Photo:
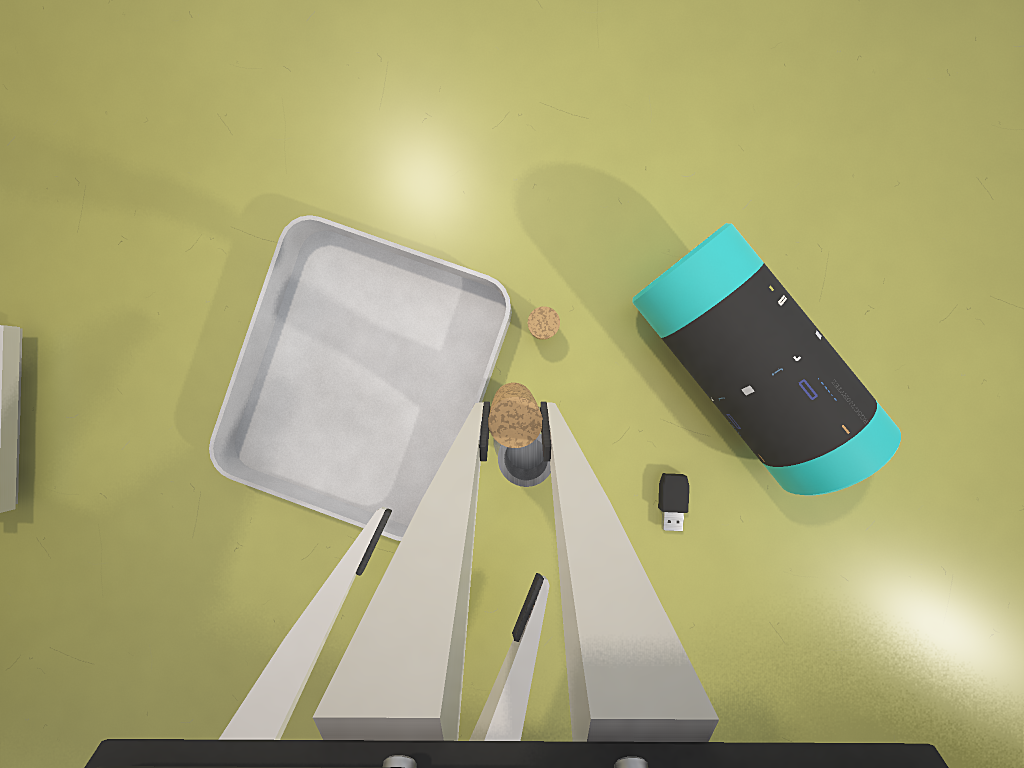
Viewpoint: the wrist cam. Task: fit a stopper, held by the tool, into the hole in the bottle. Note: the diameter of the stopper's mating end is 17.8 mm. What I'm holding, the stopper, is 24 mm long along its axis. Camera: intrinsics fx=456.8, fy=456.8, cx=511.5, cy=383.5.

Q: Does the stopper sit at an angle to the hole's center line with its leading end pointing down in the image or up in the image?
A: Up
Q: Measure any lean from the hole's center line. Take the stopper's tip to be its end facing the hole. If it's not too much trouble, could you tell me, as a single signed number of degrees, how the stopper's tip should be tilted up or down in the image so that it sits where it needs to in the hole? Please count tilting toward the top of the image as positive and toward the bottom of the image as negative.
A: -15°
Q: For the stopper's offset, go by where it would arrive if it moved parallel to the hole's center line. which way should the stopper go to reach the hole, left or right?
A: right
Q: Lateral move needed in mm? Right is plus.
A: 5.0 mm
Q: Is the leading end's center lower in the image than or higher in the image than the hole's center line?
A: Higher
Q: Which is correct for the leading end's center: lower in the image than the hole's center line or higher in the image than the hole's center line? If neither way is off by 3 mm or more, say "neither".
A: Higher
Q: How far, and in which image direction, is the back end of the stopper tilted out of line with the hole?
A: 3° to the right
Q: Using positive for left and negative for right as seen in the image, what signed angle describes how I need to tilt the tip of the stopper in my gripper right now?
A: -3°
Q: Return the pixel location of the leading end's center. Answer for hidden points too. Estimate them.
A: (513, 401)
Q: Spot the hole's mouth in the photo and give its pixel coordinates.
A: (526, 458)
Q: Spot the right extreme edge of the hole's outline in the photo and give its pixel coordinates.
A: (548, 458)
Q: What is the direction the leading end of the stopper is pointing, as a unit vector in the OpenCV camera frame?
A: [-0.03, -0.27, 0.96]
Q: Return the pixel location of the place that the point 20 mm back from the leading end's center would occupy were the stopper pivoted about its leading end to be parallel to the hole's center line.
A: (511, 404)
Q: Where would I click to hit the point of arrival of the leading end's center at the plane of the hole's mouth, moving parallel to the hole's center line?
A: (514, 400)
